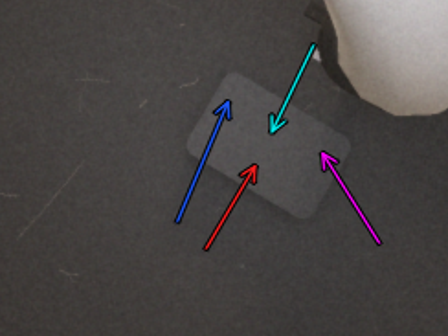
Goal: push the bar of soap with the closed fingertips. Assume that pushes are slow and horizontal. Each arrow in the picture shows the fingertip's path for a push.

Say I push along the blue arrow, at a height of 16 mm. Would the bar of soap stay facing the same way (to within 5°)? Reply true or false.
false
